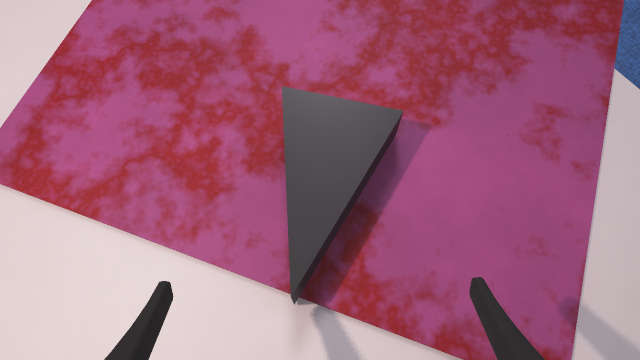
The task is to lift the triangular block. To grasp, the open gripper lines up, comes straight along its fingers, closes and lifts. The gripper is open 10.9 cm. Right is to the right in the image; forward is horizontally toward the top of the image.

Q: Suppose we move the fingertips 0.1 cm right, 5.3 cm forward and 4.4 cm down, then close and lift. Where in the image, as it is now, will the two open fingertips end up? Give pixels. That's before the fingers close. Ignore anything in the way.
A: [214, 194] and [432, 192]

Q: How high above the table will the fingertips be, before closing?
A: 3.6 cm

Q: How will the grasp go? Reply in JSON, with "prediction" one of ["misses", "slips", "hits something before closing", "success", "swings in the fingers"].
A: {"prediction": "misses"}

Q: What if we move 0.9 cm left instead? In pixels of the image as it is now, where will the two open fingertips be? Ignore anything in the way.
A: [147, 289] and [446, 285]

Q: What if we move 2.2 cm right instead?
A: [233, 289] and [532, 285]

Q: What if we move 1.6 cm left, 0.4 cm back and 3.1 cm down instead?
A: [156, 310] and [412, 307]

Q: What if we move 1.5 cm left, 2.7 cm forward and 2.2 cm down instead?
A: [160, 233] and [411, 230]
